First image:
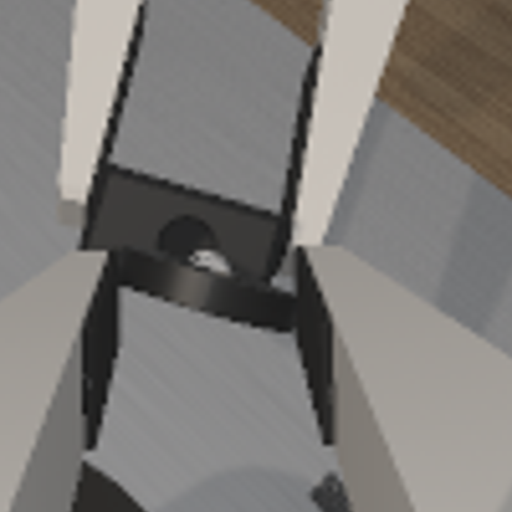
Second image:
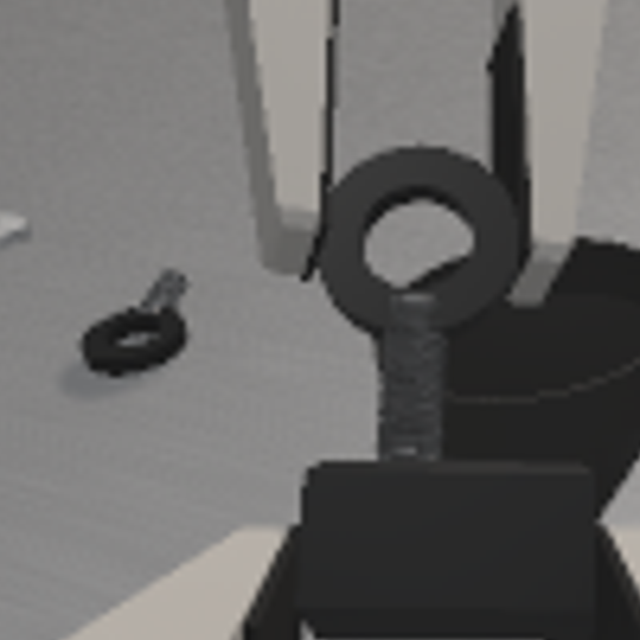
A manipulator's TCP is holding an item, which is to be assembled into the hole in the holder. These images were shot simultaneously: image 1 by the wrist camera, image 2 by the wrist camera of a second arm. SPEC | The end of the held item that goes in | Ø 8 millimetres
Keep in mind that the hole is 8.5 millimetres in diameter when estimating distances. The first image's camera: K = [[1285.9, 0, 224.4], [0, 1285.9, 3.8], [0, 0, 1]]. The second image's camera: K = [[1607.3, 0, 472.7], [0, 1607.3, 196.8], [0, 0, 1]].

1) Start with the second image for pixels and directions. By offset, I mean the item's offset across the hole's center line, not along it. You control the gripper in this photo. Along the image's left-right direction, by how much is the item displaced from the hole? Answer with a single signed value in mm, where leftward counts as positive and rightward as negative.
+4.1 mm
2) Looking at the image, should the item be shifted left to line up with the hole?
No
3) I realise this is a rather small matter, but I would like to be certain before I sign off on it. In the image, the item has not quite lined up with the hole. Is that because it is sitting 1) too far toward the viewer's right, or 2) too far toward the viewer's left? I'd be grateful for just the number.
2
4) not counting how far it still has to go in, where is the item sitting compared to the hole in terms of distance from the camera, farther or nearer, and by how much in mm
farther, 3.8 mm
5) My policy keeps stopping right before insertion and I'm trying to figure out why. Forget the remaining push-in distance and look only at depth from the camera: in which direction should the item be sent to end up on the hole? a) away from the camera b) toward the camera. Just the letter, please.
b
